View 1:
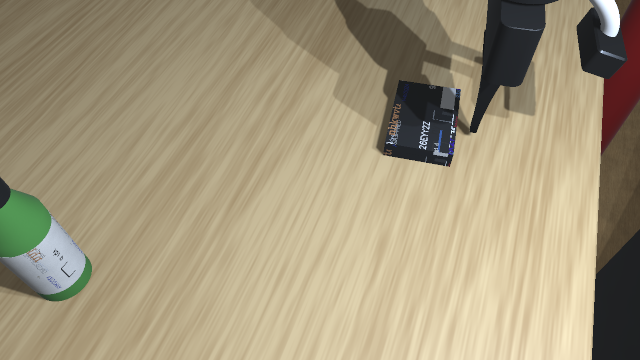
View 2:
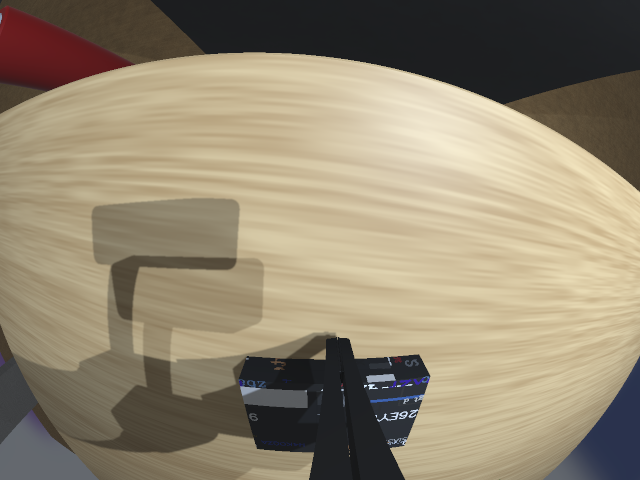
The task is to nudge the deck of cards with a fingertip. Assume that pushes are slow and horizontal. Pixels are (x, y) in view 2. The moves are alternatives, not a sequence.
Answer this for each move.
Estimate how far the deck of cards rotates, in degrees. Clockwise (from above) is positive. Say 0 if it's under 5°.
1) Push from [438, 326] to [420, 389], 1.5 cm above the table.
13
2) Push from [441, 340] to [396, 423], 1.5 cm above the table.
36
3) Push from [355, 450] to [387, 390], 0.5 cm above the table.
-40
